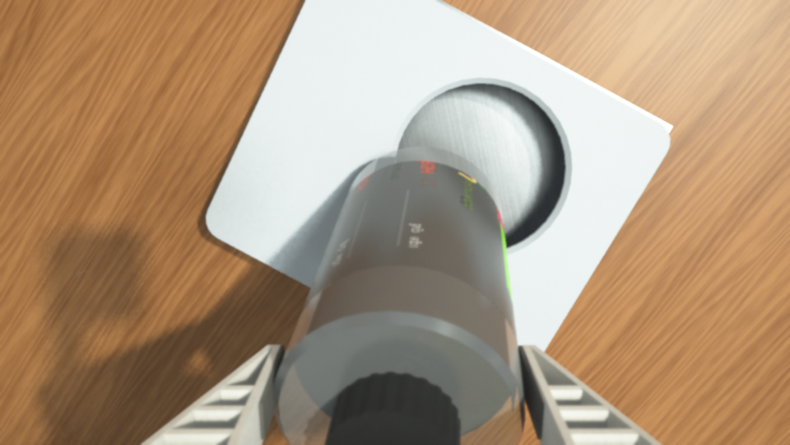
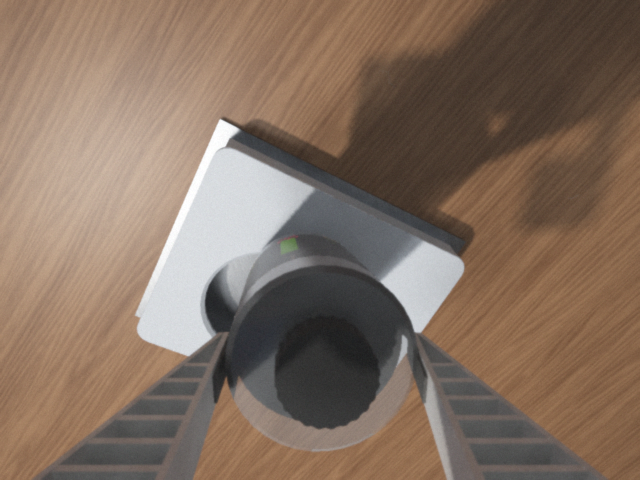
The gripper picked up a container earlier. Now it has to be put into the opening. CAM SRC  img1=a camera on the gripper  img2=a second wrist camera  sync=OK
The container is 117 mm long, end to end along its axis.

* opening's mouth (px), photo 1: (479, 170)
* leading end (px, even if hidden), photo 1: (422, 218)
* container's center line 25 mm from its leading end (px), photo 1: (418, 251)
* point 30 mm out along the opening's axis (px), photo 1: (484, 179)
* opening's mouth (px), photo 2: (265, 309)
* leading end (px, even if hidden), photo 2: (304, 287)
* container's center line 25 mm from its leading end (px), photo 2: (307, 299)
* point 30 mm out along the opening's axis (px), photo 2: (262, 341)
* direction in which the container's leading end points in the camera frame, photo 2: [-0.09, -0.12, 0.99]
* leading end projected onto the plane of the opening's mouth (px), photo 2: (303, 280)
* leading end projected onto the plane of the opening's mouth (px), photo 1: (423, 214)
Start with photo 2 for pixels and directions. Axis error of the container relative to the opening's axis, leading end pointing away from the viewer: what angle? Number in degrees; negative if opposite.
17
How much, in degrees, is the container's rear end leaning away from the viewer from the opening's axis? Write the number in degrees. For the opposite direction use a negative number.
-17
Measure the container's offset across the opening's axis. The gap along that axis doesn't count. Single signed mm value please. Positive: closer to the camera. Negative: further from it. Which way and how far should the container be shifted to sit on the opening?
-18.4
